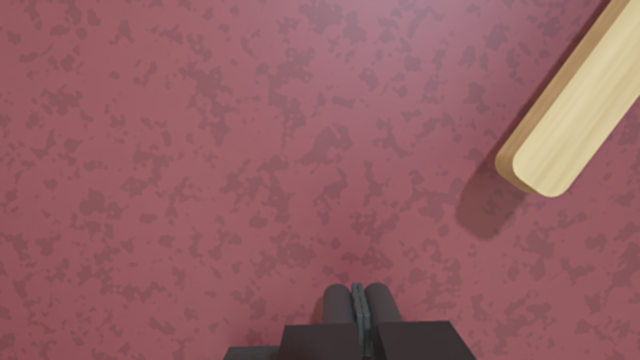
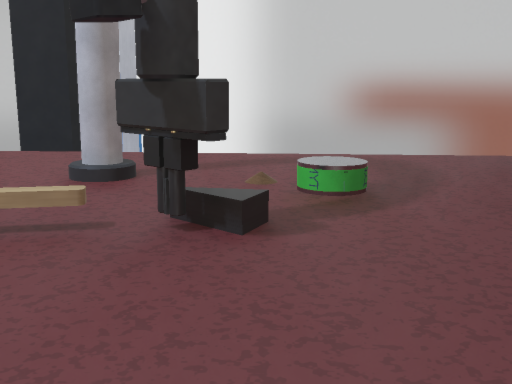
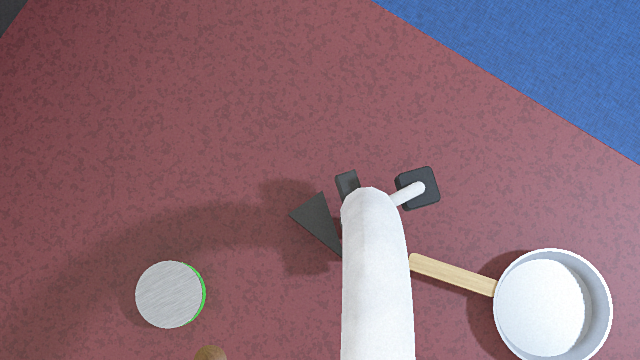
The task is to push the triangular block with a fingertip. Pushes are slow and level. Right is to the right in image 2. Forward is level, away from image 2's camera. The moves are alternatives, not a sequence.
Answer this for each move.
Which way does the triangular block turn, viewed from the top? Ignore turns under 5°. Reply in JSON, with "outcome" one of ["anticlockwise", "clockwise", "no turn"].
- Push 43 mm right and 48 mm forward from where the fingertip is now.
{"outcome": "clockwise"}
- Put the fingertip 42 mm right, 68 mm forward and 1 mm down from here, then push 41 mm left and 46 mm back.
{"outcome": "anticlockwise"}
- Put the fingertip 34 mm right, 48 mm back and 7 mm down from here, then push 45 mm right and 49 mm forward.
{"outcome": "anticlockwise"}
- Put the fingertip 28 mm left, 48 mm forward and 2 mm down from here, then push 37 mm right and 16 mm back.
{"outcome": "clockwise"}
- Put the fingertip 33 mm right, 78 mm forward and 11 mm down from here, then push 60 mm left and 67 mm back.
{"outcome": "anticlockwise"}
